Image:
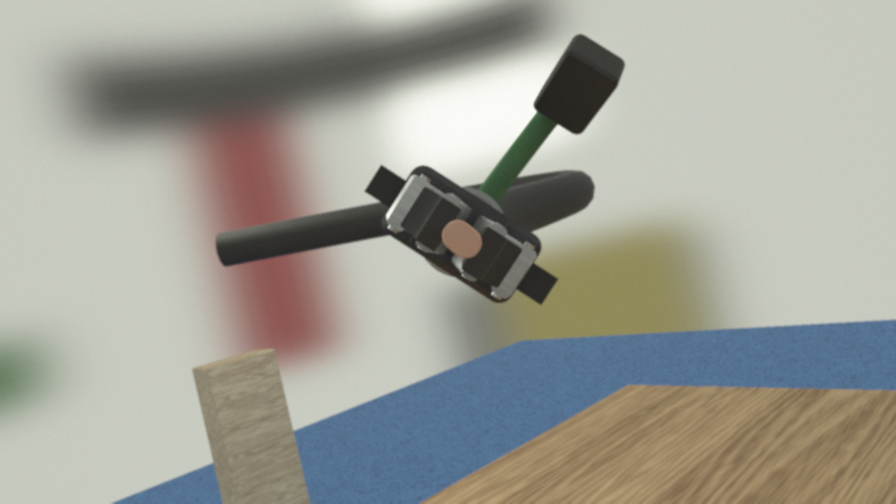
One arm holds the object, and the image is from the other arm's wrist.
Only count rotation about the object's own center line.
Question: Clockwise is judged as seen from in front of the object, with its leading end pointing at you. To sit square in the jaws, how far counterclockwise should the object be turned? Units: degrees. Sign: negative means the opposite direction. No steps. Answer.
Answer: +7
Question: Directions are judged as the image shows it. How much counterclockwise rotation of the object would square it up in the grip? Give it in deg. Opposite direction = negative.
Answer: +7
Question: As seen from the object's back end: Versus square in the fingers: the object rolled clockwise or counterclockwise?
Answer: counterclockwise
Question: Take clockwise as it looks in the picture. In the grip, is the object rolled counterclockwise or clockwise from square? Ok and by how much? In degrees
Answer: clockwise, 7°
